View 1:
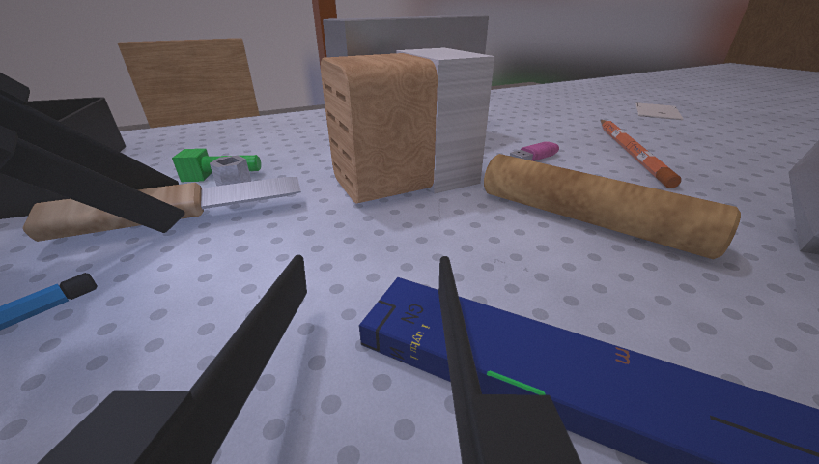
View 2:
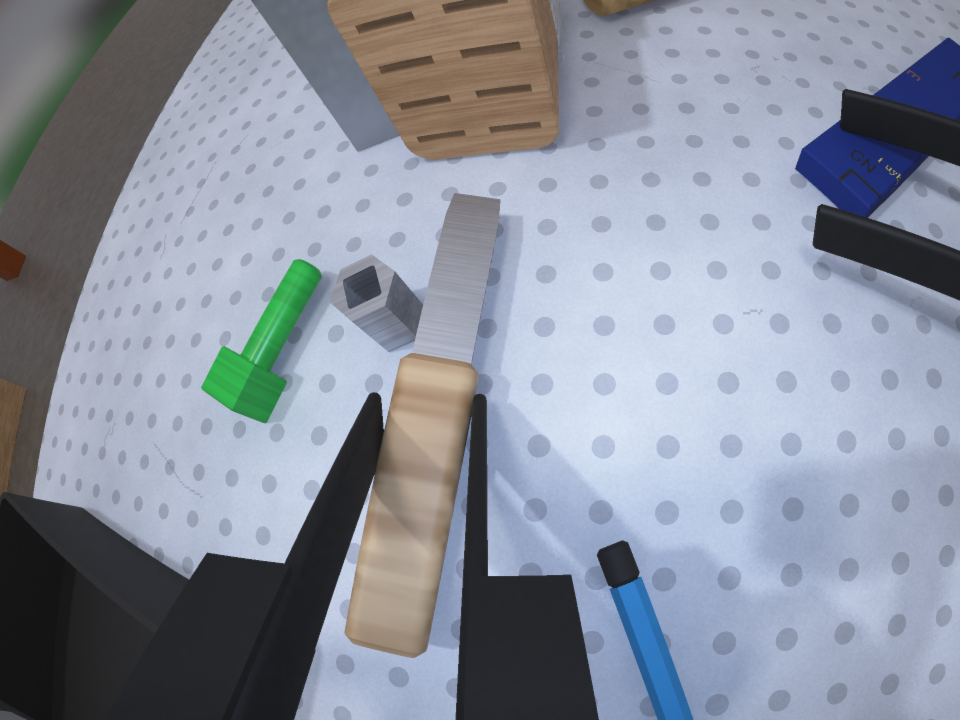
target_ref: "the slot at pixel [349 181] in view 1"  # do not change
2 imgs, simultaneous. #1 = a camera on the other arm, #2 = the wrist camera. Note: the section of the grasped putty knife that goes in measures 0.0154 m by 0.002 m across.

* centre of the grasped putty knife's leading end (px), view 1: (299, 184)
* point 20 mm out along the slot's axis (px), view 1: (315, 188)
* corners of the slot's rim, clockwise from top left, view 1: (344, 174), (353, 184), (354, 189), (345, 179)
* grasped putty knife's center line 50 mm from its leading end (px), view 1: (204, 198)
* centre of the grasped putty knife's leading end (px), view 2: (477, 196)
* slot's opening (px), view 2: (515, 127)
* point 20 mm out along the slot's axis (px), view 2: (511, 174)
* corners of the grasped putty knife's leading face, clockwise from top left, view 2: (454, 192), (500, 199), (500, 201), (454, 194)
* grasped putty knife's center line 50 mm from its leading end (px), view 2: (442, 356)
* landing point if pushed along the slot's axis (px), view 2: (485, 131)
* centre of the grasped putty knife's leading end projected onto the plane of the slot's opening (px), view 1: (344, 176)

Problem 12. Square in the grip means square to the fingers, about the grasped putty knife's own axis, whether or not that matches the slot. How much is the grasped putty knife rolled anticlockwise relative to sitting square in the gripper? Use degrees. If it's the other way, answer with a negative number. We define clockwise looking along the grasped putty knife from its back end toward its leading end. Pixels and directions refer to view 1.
0.2

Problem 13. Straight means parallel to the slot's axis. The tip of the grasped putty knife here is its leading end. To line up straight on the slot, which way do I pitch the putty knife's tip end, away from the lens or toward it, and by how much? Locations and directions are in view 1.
Away from the lens, 4.8°

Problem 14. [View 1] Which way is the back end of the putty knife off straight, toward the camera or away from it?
Away from the camera, by 4.8°.

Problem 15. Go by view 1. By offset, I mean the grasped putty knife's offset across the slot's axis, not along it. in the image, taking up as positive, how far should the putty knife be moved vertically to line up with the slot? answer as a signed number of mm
-3.8 mm

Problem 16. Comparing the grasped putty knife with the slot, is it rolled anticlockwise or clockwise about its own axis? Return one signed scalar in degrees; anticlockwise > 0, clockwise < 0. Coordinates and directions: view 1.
-14.9

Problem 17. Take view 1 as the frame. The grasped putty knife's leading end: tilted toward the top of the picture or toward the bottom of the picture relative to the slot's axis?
down

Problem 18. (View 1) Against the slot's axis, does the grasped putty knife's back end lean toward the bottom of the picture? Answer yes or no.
no

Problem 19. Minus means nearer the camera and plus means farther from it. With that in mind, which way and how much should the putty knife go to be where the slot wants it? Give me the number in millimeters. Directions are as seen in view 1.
-9.2 mm

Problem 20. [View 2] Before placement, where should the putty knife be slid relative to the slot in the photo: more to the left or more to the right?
It should be slid more to the right.

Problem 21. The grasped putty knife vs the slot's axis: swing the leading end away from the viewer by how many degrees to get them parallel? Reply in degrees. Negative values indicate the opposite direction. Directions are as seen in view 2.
1.4
